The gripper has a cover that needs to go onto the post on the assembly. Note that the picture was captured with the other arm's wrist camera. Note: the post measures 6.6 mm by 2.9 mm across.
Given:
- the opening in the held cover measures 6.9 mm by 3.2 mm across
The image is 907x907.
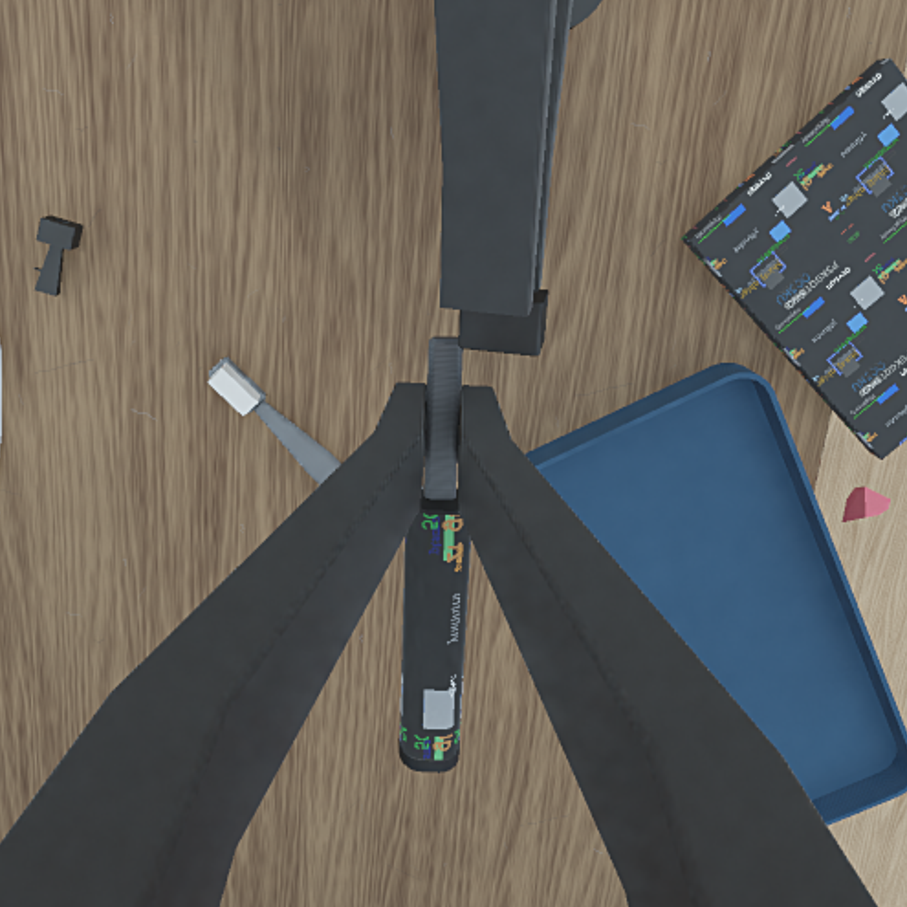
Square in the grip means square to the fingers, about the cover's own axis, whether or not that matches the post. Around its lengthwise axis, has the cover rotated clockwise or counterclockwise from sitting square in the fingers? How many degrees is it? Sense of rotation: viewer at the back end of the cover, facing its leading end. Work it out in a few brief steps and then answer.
Across its leading end, its midline runs from [463, 340] to [542, 348]
Square in the fingers, that would run from [463, 340] to [542, 348]
So it's rolled about 0°
Answer: 0 degrees

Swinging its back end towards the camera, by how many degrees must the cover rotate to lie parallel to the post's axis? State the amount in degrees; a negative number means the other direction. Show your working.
Leading end at [502, 344]
10 mm back along its center line: [505, 291]
If it were straight, that would be at [505, 291]
The difference has a component of 0.8 px farther from the camera
At about 1.6 px/mm, that's 0.8 / 1.6 = 0.5 mm
Its back end leans asin(0.5 / 10) = 3° that way, so its leading end points closer to the camera
Answer: 3

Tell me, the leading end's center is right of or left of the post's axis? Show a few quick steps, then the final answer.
Leading end at [502, 344], post at [446, 337]
Gap along the axis ≈ 0.5 mm
Pushed straight on, it lands at [501, 346]
Its miss has a component of 56.1 px right
Scale that way ≈ 5.43 px/mm
Offset = 56.1 / 5.43 = 10.3 mm
Answer: right

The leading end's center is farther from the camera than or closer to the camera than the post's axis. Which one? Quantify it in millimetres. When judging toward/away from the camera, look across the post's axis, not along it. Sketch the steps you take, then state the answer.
Leading end at [502, 344], post at [446, 337]
Gap along the axis ≈ 0.5 mm
Pushed straight on, it lands at [501, 346]
Its miss has a component of 5.6 px closer to the camera
Scale that way ≈ 1.88 px/mm
Offset = 5.6 / 1.88 = 3.0 mm
Answer: closer, 3.0 mm

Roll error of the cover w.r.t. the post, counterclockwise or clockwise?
clockwise

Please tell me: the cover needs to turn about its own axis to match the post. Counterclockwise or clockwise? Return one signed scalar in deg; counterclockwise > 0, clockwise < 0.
15

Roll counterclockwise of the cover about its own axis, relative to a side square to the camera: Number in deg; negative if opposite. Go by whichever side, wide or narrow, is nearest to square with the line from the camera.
-8

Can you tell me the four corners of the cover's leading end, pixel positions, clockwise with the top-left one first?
[468, 332], [545, 339], [539, 357], [457, 348]

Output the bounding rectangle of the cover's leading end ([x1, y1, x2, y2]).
[457, 332, 545, 357]

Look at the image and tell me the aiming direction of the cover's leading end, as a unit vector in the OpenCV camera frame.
[-0.01, 0.96, 0.27]

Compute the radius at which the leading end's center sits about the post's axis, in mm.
10.8 mm
